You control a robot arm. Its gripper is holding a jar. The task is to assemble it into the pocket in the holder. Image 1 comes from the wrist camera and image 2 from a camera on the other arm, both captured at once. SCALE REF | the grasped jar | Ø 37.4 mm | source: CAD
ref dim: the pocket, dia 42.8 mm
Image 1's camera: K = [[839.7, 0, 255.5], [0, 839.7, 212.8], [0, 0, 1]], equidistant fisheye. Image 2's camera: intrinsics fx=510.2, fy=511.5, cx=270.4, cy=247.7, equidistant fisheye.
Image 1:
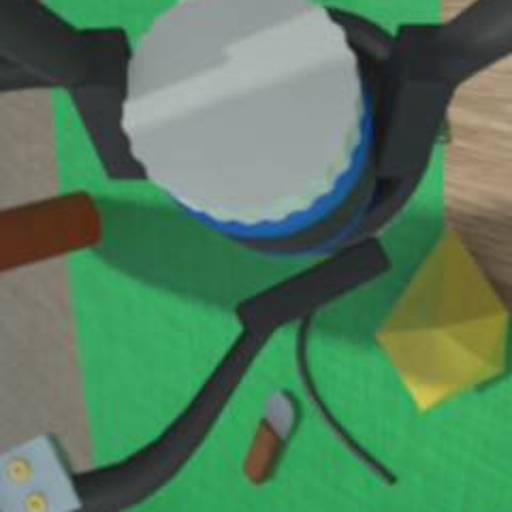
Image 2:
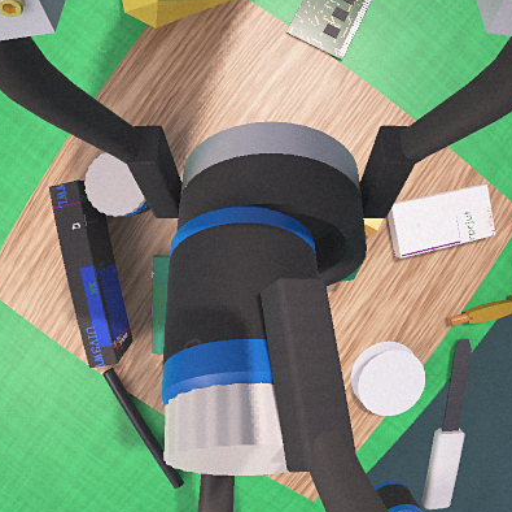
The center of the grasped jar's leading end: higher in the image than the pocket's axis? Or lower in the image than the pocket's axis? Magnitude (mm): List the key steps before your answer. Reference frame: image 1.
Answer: Leading end at [287, 168], pocket at [311, 120]
Gap along the axis ≈ 2.0 mm
Pushed straight in, it lands at [287, 170]
Its miss has a component of 50.4 px down in the image
Scale that way ≈ 4.57 px/mm
Offset = 50.4 / 4.57 = 11.0 mm
=> 11.0 mm lower

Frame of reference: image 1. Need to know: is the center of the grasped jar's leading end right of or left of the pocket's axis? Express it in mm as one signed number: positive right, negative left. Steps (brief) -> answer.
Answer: Leading end at [287, 168], pocket at [311, 120]
Gap along the axis ≈ 2.0 mm
Pushed straight in, it lands at [287, 170]
Its miss has a component of 24.6 px left
Scale that way ≈ 4.71 px/mm
Offset = 24.6 / 4.71 = 5.2 mm
=> -5.2

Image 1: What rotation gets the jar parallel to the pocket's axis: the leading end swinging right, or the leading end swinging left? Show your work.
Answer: Leading end at [287, 168]
50 mm back along its center line: [243, 102]
If it were straight, that would be at [281, 99]
The difference has a component of 37.4 px left
At about 6.62 px/mm, that's 37.4 / 6.62 = 5.6 mm
Its tail end leans asin(5.6 / 50) = 6° that way, so its leading end points right
=> left
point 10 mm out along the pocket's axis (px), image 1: [312, 107]
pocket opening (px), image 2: [270, 256]
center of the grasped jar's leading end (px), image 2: [242, 246]
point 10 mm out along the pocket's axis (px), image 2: [270, 289]
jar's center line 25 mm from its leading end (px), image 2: [244, 333]
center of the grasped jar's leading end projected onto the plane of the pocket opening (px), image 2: [242, 239]

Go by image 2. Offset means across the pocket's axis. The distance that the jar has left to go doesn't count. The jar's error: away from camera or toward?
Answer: Toward the camera.

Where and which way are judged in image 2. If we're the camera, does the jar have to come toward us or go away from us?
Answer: away from us
